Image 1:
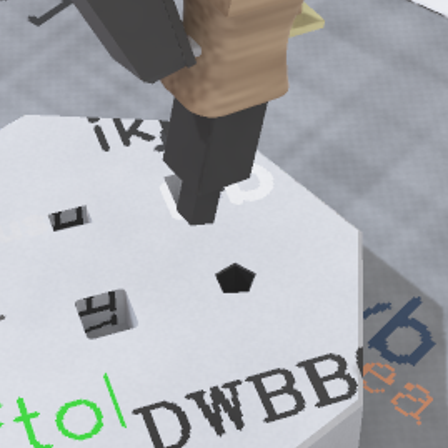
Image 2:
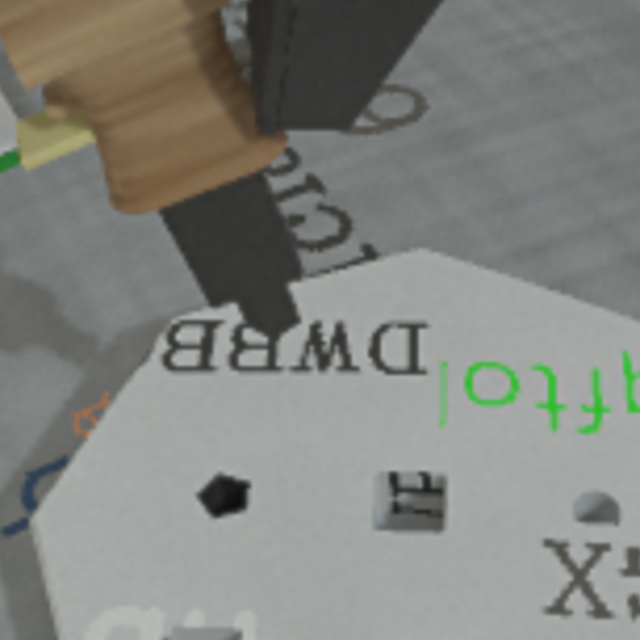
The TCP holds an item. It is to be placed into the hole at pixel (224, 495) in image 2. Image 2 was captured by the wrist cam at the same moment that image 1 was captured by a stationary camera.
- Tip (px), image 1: [196, 213]
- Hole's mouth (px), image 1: [235, 279]
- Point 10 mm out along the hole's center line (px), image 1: [235, 239]
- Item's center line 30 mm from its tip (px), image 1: [230, 53]
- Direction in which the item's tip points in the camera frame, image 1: [-0.19, 0.72, 0.67]
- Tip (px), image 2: [276, 319]
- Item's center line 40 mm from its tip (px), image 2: [130, 31]
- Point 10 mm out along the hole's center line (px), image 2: [213, 446]
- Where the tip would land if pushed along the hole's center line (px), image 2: [297, 459]
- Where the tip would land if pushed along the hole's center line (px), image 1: [199, 317]
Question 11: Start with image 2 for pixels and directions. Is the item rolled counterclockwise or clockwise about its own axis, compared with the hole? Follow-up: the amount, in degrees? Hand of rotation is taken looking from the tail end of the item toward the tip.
Counterclockwise, 17°
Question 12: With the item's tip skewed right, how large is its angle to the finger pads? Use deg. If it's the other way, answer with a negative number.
+20
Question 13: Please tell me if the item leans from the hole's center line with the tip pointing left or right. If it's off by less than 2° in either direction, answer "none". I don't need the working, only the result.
Right
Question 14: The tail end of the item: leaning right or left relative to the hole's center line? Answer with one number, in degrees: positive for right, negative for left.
-11
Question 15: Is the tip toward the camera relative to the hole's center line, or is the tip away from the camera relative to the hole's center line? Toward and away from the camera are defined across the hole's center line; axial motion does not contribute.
Away
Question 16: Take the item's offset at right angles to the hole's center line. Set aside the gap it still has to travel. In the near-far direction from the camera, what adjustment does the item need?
Move it nearer the camera.
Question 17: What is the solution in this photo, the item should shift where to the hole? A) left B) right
A
